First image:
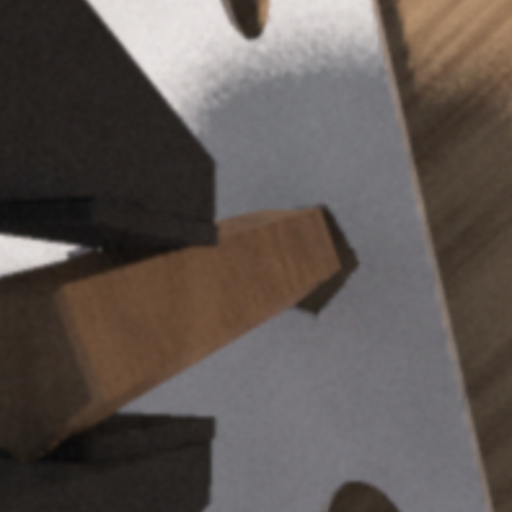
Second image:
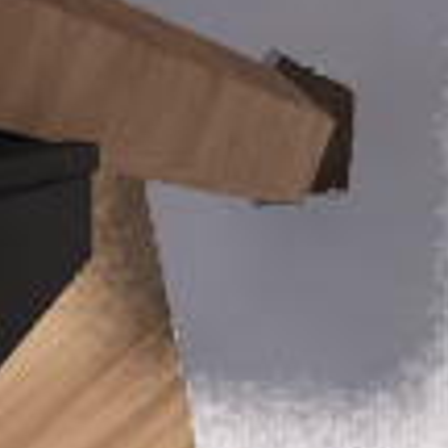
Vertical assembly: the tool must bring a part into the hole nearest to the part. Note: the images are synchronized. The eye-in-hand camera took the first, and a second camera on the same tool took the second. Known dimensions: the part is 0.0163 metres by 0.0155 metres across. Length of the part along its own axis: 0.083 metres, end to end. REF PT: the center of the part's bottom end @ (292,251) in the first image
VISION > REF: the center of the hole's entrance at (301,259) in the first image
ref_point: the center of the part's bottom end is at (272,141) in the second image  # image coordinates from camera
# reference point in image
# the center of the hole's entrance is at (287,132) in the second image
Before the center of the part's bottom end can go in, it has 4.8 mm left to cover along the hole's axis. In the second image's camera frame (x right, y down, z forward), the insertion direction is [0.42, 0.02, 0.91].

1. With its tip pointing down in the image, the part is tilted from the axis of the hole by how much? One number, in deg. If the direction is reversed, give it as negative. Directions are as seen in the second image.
12
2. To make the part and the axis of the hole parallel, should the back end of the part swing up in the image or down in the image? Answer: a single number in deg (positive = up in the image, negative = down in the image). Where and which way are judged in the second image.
-12
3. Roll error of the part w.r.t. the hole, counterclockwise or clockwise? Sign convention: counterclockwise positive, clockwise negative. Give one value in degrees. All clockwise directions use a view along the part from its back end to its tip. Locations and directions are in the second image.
-13
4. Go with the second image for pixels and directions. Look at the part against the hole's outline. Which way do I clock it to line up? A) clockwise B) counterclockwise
B
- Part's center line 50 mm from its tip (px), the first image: (169,303)
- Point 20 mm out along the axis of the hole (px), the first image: (258,249)
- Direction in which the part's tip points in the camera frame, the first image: [0.29, -0.18, 0.94]
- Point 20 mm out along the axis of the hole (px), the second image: (221,143)
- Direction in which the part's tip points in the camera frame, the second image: [0.45, 0.22, 0.86]
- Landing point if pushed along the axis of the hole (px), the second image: (286,138)
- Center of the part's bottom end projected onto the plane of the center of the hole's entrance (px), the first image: (302,254)
